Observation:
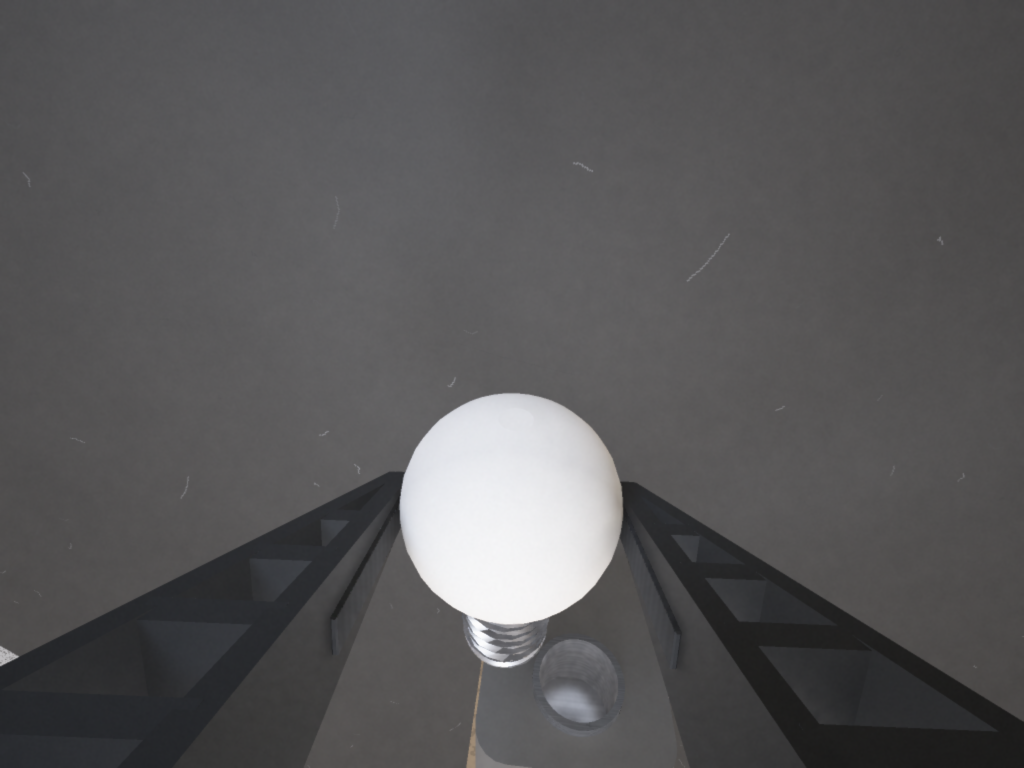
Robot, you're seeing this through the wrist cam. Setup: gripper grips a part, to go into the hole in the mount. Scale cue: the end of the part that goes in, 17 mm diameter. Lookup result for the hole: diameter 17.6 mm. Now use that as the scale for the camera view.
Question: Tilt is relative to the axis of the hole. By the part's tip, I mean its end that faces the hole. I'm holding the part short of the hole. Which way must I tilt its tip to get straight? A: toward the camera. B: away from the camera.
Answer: A
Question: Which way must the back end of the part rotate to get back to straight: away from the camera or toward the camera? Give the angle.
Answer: Away from the camera, 4°
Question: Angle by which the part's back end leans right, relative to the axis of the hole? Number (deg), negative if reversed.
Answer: 0
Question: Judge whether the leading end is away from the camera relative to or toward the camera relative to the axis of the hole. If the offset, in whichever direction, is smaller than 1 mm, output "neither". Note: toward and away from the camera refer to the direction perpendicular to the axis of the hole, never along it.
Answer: toward
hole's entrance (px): (578, 678)
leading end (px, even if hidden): (505, 625)
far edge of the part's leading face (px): (512, 590)
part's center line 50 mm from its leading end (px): (514, 440)
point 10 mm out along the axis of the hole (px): (584, 653)
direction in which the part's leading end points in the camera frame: [-0.04, 0.81, 0.59]
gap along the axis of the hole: 19.7 mm
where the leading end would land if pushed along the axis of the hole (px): (502, 676)
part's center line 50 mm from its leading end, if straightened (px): (517, 424)
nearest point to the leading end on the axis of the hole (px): (590, 627)
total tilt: 4°
